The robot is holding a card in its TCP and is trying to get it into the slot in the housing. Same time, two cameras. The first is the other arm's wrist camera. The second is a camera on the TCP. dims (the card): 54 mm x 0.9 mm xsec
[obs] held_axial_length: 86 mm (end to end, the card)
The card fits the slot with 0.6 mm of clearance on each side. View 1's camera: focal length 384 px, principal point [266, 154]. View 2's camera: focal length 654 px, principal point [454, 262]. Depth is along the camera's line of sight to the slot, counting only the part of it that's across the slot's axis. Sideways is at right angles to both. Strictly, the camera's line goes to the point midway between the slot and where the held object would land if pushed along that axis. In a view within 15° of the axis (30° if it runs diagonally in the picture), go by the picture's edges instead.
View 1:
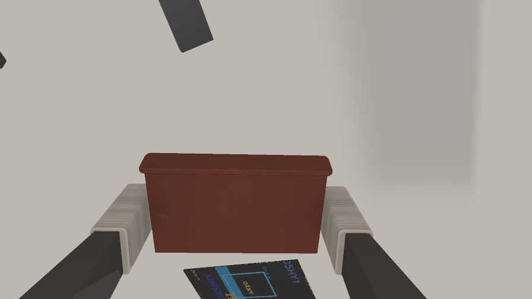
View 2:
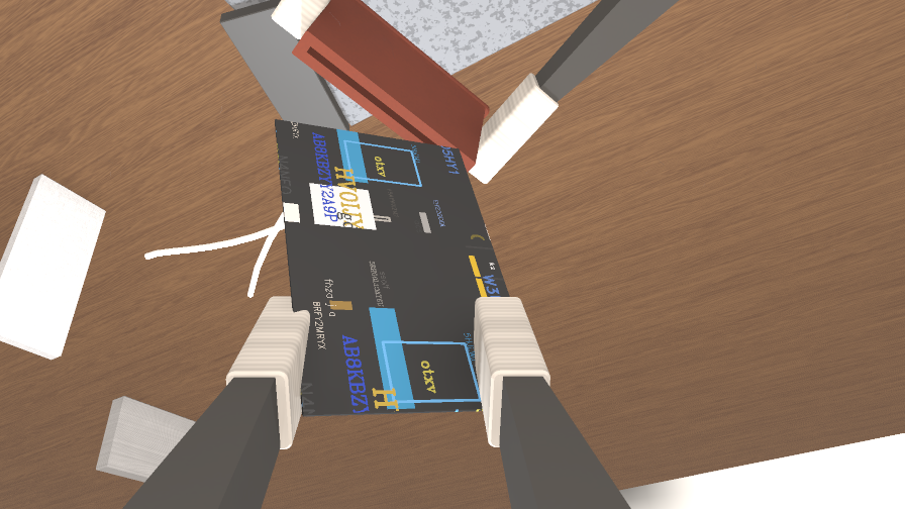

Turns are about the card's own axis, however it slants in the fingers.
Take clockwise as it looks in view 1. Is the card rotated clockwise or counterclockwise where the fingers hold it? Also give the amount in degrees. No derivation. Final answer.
counterclockwise, 20°
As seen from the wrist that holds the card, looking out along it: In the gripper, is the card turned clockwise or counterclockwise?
clockwise
